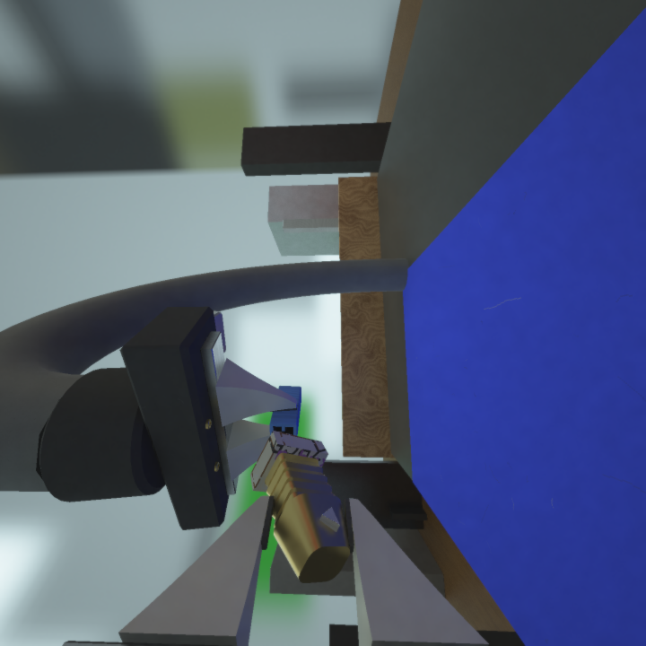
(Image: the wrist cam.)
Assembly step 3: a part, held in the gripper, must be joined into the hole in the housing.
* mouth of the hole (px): [283, 434]
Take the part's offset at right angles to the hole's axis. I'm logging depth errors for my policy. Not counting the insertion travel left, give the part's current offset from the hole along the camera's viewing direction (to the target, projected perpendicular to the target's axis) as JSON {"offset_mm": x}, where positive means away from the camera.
{"offset_mm": -4.9}
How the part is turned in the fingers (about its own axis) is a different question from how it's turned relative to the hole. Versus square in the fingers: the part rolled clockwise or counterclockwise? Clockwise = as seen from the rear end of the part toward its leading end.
clockwise
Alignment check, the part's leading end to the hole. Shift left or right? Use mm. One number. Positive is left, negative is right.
-0.8
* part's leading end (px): [281, 439]
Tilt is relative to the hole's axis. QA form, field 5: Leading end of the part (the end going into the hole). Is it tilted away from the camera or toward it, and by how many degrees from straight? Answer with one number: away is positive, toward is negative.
13.6°
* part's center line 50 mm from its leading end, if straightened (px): [260, 550]
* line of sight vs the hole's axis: 49.6°
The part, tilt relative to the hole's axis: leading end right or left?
left
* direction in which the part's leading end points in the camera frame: [-0.36, -0.25, 0.90]
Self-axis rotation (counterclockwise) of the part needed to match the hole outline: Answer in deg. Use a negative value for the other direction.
29.0
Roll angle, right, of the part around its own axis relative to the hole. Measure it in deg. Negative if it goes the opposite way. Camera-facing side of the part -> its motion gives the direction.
29.0
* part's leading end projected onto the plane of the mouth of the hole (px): [283, 428]
